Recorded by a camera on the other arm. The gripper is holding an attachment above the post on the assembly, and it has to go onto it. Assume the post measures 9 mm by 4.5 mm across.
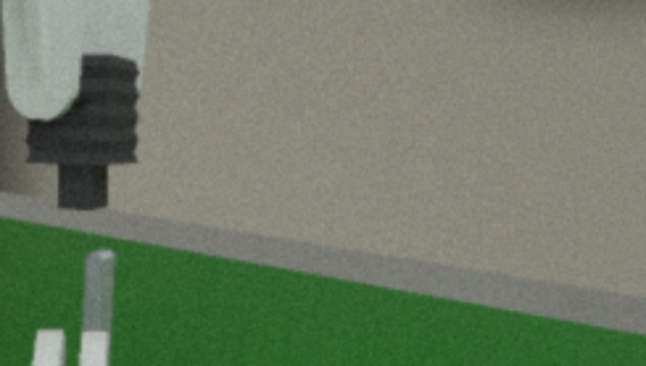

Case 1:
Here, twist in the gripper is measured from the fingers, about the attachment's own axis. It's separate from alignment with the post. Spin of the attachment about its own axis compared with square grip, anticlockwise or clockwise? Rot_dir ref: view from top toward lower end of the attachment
Anticlockwise

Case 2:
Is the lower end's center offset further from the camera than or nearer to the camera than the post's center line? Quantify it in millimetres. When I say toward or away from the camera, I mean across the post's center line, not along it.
Can't tell exactly from this view: somewhere between 3.0 mm nearer and 12.0 mm further. I'd look again from closer, or from another side.

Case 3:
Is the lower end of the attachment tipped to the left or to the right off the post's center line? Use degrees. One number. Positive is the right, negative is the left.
2

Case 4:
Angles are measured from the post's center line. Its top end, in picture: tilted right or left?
left

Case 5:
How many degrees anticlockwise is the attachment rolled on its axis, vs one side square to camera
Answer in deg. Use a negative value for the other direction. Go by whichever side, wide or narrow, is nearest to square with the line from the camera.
-19

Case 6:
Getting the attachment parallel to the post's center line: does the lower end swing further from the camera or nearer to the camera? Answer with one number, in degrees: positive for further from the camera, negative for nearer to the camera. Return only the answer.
4

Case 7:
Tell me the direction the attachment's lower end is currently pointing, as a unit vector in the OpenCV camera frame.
[-0.01, 0.99, 0.16]

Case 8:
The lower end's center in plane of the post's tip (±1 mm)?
No

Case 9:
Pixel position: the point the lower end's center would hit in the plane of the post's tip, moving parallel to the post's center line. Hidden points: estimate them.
[81, 248]

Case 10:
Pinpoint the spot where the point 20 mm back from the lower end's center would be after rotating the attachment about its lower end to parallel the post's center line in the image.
[86, 124]
